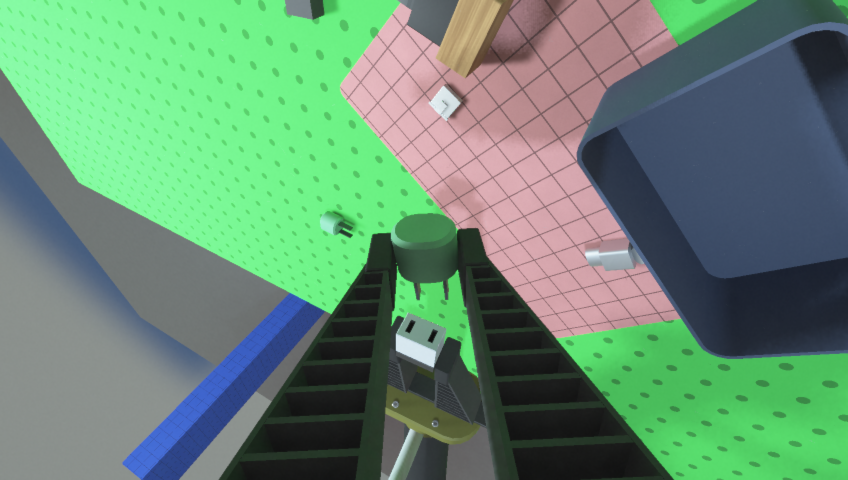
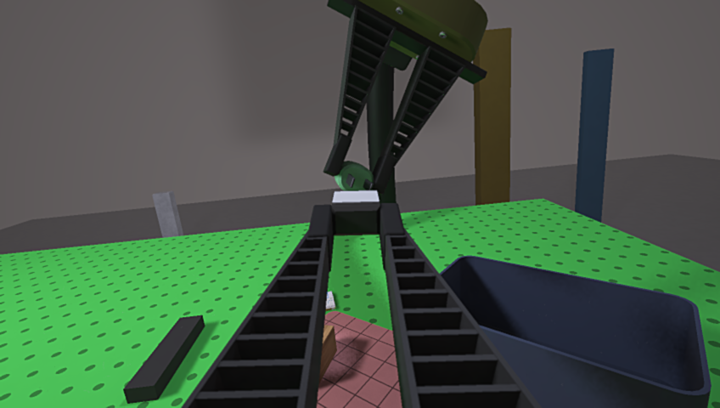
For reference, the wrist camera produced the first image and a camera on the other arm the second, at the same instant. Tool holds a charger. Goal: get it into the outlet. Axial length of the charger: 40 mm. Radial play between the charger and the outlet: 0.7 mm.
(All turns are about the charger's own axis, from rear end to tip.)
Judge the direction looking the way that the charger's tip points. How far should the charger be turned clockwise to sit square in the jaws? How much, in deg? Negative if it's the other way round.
-6
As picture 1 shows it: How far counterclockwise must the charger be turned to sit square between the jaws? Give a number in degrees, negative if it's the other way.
6
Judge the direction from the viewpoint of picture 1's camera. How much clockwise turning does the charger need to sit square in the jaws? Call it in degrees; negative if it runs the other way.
-6
